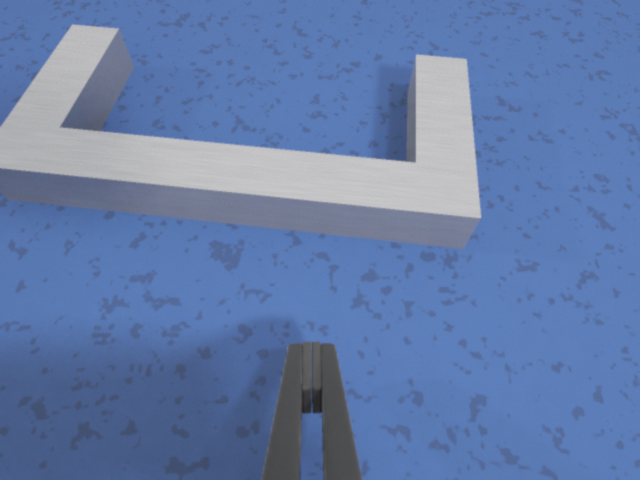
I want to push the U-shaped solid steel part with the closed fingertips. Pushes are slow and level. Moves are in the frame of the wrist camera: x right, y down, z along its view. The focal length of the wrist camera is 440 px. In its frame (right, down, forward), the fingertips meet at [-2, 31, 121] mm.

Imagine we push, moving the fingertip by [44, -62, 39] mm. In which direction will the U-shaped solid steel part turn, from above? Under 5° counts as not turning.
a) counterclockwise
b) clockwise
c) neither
a
